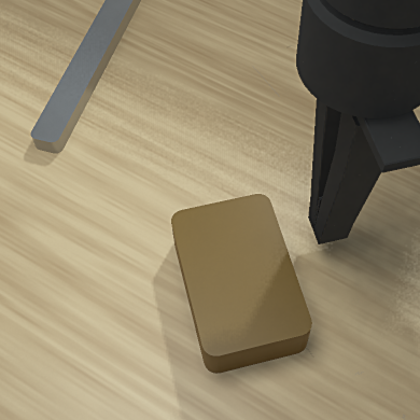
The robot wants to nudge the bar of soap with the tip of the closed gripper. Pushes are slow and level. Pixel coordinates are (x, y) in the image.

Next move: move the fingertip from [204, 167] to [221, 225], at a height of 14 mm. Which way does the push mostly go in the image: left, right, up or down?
down

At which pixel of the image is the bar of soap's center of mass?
[238, 280]

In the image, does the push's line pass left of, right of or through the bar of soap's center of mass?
Through it

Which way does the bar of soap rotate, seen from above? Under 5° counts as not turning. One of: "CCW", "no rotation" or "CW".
no rotation
